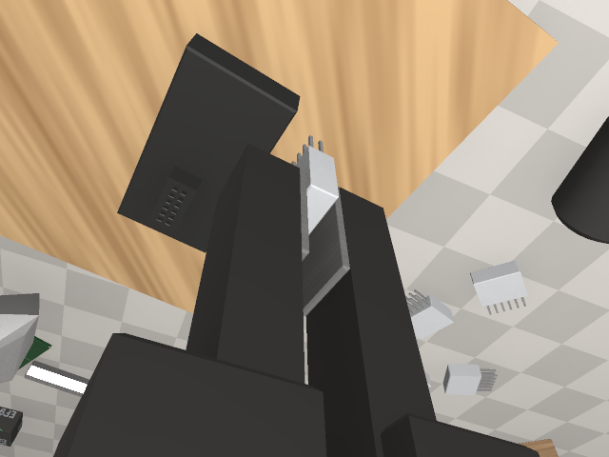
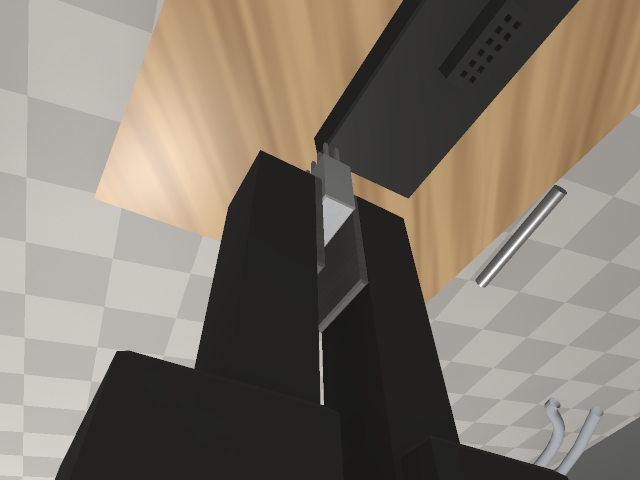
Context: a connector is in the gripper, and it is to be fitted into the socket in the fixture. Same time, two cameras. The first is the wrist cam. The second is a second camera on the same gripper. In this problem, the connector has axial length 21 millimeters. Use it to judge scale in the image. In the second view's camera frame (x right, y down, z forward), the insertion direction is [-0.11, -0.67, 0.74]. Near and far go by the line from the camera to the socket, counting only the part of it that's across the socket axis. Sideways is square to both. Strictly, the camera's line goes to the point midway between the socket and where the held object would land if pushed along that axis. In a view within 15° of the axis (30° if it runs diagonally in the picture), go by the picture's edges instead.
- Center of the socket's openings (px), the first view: (171, 206)
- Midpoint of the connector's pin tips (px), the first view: (301, 160)
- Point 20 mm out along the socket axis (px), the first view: (147, 256)
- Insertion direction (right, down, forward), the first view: [0.07, -0.65, 0.76]
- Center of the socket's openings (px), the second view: (489, 50)
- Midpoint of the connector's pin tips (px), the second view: (315, 169)
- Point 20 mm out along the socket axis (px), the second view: (533, 92)
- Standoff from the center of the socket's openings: 7.9 mm
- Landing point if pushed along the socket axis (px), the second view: (312, 150)
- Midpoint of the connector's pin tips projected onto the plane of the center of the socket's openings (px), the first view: (303, 143)

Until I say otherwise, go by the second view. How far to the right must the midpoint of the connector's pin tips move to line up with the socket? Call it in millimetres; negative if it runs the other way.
+42.5

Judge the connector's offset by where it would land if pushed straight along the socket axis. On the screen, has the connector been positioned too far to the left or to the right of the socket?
It has been positioned too far to the left.

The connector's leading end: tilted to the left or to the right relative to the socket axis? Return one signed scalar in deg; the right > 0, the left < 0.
+4

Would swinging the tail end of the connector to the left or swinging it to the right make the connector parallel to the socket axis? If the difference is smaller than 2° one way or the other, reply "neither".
Right
